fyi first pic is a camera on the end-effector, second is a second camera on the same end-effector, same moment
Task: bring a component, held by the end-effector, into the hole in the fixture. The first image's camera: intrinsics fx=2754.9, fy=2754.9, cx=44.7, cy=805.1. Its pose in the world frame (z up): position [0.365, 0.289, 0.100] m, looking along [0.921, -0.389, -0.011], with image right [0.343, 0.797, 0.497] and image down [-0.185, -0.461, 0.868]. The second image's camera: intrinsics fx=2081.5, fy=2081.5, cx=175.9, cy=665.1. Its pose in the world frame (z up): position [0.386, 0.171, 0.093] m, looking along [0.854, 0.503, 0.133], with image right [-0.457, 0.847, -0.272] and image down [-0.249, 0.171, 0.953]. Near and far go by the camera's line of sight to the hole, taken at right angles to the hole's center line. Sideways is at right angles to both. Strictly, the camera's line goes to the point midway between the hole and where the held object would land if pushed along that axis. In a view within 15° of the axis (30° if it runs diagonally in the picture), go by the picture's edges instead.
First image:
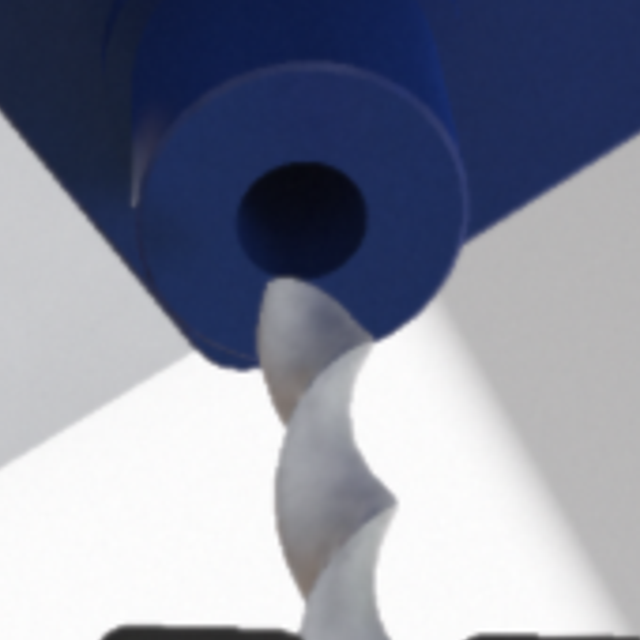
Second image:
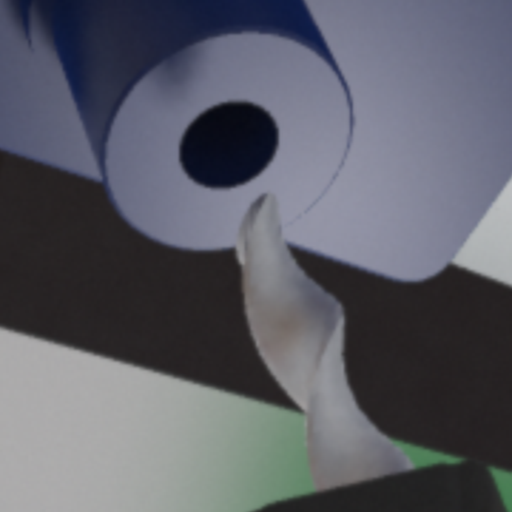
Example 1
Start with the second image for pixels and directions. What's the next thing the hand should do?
It's lined up and straight, so push it straight in.
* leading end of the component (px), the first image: [312, 313]
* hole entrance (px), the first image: [301, 221]
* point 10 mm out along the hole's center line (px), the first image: [311, 299]
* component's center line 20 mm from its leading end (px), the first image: [335, 495]
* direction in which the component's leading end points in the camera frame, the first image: [0.01, -0.63, 0.77]
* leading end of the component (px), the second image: [257, 229]
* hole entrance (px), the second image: [229, 145]
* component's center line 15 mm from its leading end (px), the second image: [310, 353]
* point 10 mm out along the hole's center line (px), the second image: [261, 220]
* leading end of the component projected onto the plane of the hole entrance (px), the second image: [223, 148]
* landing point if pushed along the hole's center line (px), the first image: [301, 229]
